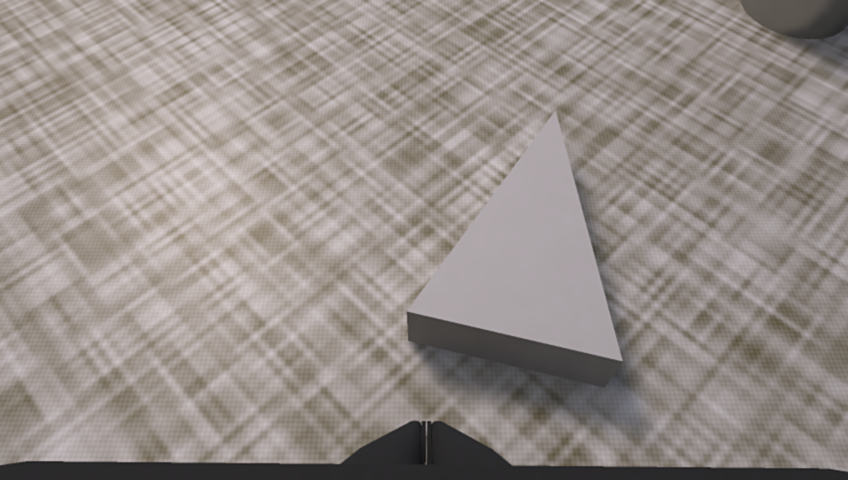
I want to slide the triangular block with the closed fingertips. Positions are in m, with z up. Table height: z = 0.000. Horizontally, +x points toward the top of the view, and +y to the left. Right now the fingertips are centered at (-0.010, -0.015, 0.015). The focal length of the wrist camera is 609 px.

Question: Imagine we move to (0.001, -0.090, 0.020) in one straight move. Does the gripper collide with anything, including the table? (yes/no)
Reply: no
